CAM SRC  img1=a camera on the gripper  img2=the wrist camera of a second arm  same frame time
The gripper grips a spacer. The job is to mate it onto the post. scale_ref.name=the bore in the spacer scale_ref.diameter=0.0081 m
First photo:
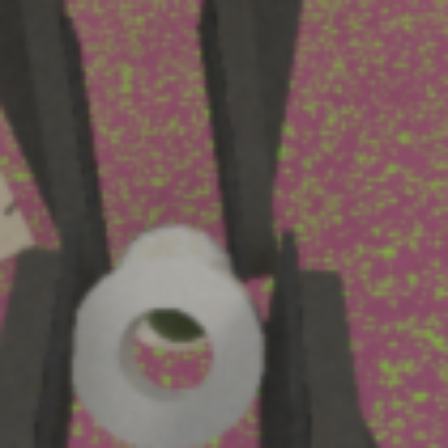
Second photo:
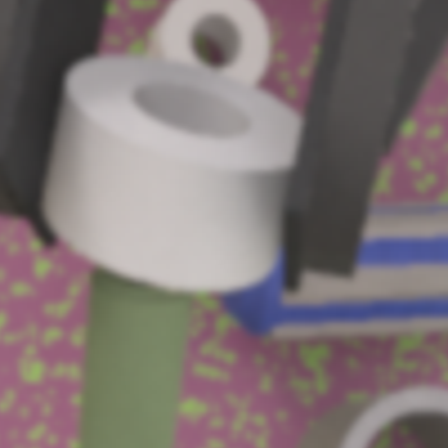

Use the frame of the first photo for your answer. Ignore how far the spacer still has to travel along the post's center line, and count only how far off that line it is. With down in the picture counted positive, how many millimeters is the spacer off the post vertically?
4 mm
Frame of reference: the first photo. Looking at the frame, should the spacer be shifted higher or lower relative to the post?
Higher
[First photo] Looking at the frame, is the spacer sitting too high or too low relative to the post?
Too low
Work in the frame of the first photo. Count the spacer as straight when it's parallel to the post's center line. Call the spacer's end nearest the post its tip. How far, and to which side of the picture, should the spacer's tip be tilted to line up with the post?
8° to the left
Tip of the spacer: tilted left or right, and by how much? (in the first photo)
Right by 8°
